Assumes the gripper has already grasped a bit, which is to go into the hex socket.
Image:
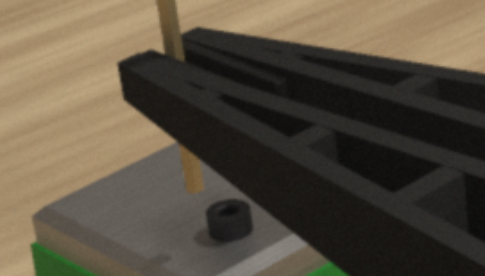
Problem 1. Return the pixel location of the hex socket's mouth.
(228, 210)

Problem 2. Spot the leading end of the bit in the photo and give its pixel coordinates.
(195, 189)

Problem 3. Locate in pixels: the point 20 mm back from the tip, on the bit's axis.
(177, 74)

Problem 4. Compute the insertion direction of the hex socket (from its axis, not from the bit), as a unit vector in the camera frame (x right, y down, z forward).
[0.09, 0.86, 0.50]

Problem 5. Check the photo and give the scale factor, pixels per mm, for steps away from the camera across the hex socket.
3.0

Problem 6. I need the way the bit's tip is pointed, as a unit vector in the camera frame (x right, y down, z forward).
[0.09, 0.86, 0.50]

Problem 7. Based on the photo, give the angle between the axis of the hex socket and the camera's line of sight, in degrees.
61

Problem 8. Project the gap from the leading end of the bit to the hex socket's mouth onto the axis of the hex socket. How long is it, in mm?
6.0 mm

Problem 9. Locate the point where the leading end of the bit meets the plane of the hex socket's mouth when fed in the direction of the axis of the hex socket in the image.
(200, 223)

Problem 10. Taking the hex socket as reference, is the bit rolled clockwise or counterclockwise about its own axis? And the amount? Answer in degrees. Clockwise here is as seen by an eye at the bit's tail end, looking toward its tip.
Hard to tell from this view: somewhere between 30° clockwise and 13° counterclockwise. A closer look or another angle would help.

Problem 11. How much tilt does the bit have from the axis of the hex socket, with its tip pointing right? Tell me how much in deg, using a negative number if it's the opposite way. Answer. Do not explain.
0

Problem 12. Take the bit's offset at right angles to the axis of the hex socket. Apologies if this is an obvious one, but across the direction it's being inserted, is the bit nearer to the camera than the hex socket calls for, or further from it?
nearer

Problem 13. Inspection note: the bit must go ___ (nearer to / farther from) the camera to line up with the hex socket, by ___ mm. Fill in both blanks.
Farther from, 2.9 mm

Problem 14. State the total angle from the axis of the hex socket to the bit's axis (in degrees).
0
